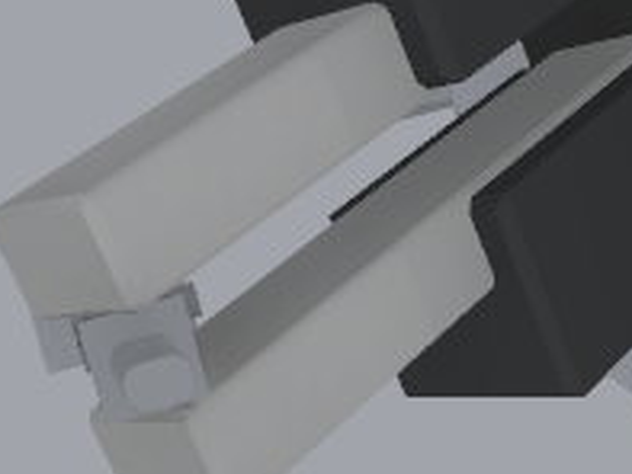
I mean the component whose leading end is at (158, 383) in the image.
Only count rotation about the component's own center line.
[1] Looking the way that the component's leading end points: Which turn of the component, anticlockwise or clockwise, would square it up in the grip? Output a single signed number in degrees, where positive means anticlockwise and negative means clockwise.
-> -10
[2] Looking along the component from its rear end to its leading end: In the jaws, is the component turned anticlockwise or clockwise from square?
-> Anticlockwise
